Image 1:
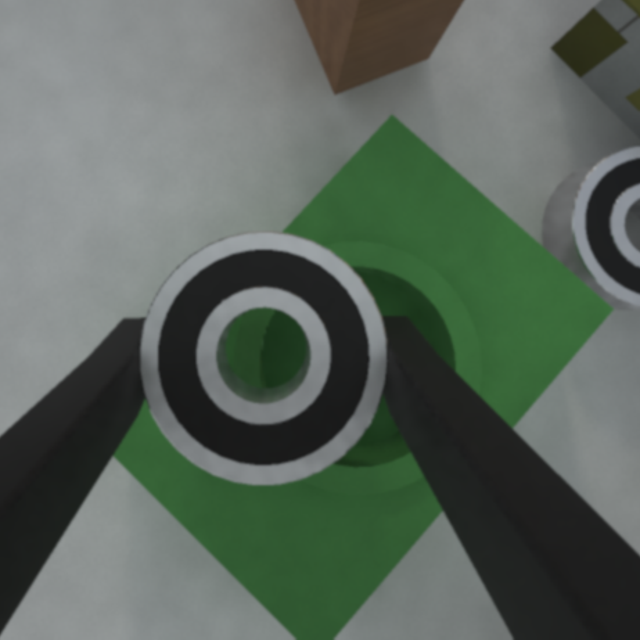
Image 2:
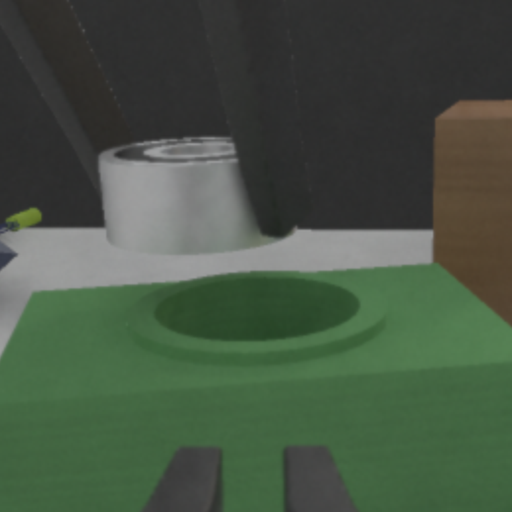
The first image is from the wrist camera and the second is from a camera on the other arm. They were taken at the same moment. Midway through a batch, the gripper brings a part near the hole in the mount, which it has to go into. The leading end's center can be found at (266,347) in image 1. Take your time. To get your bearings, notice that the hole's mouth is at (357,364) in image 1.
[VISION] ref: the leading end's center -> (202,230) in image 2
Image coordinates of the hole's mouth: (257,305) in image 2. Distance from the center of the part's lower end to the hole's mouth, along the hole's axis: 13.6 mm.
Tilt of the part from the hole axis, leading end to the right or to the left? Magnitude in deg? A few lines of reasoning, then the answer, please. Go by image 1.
Leading end at (266,347)
10 mm back along its center line: (264,350)
If it were straight, that would be at (264,350)
The difference has a component of 0.0 px to the left
At about 5.12 px/mm, that's 0.0 / 5.12 = 0.0 mm
Its back end leans asin(0.0 / 10) = 0° that way
So: 0 degrees
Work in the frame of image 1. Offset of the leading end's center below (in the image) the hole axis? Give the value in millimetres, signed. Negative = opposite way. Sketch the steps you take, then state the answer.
Leading end at (266,347), hole at (357,364)
Gap along the axis ≈ 13.6 mm
Pushed straight in, it lands at (267,342)
Its miss has a component of 22.0 px toward the top of the picture
Scale that way ≈ 4.36 px/mm
Offset = 22.0 / 4.36 = 5.0 mm
So: -5.0
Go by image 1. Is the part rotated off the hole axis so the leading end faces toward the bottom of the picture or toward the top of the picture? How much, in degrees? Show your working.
Leading end at (266,347)
10 mm back along its center line: (264,350)
If it were straight, that would be at (264,350)
The difference has a component of 0.0 px toward the bottom of the picture
At about 5.21 px/mm, that's 0.0 / 5.21 = 0.0 mm
Its back end leans asin(0.0 / 10) = 0° that way
So: 0 degrees
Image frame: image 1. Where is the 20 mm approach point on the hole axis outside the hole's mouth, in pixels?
(370,375)
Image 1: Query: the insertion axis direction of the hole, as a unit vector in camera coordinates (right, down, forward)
[0.00, 0.13, 0.99]
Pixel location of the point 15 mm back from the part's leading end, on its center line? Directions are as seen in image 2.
(198,167)
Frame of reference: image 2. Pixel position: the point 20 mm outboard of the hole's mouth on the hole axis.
(253,218)
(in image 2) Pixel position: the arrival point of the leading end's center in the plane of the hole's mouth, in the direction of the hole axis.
(206,285)
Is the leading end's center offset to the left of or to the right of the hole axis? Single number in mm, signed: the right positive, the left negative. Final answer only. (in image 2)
-11.6
